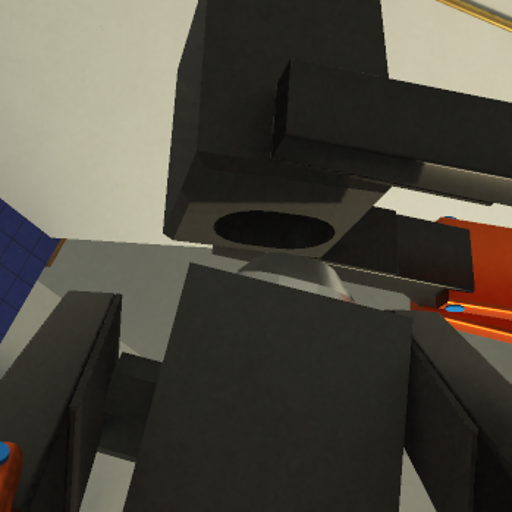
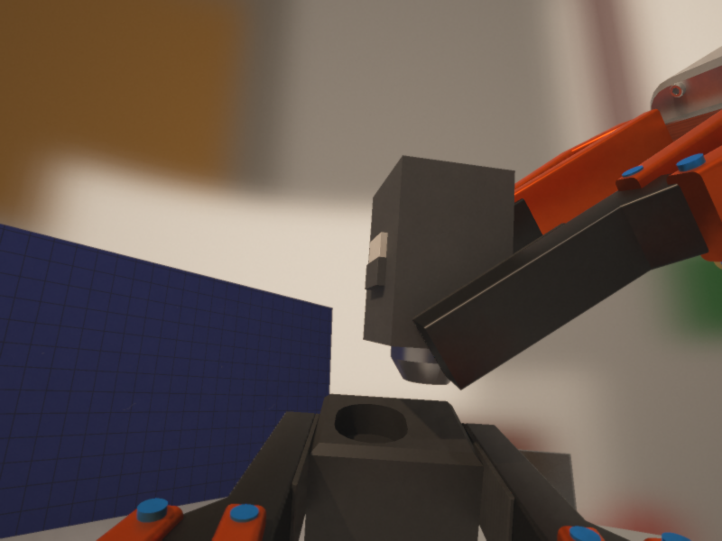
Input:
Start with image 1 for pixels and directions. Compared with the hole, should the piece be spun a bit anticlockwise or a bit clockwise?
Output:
clockwise
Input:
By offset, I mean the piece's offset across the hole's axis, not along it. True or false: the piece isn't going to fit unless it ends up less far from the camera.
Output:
False
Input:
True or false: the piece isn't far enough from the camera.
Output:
True
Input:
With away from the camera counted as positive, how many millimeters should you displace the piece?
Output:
13.6 mm
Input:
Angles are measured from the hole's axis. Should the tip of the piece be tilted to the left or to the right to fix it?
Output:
The tip should be tilted to the left.
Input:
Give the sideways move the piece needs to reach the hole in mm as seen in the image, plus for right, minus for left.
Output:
-4.6 mm
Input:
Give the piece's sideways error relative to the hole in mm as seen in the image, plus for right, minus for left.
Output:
+4.6 mm
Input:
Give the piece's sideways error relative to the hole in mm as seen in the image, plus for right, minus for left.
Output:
+4.6 mm
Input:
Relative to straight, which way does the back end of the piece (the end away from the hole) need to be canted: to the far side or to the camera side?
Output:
Far side
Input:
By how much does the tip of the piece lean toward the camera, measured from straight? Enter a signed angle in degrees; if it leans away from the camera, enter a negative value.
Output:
-4°
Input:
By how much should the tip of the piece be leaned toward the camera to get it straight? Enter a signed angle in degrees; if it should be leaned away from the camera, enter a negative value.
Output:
4°
